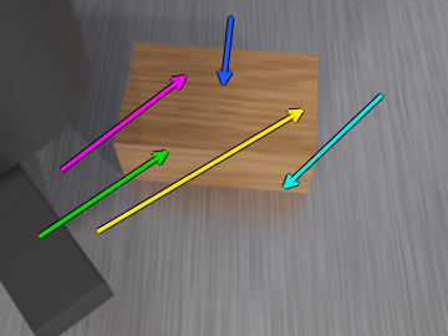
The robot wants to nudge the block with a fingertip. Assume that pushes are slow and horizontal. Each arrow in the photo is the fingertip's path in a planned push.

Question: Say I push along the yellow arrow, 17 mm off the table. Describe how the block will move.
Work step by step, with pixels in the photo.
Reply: The push goes from (98, 231) to (300, 111).
In the photo, it goes mostly right.
The center of mass is at (220, 117). Projected to the push's height, it's at (220, 109).
The push's line passes below the center of mass.
Pushing right, below the center of mass, turns it counterclockwise.
Answer: It slides, and turns counterclockwise by about 30° (seen from above).
